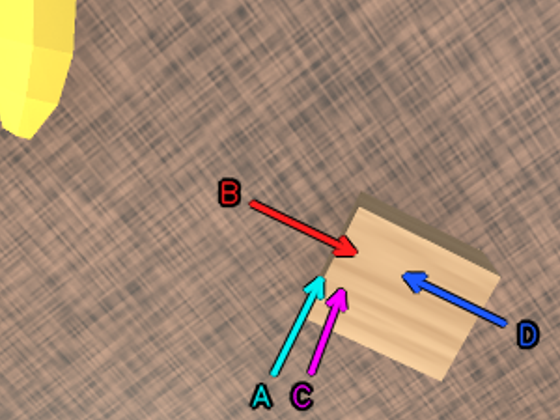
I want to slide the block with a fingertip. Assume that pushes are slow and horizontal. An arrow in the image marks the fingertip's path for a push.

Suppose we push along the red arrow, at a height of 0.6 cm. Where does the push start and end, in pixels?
From [252, 203] to [352, 252]

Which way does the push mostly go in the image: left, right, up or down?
right

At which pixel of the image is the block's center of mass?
[399, 282]

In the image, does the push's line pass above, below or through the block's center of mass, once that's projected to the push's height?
Through it

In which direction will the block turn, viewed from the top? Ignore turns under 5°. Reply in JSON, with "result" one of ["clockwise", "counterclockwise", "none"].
{"result": "none"}
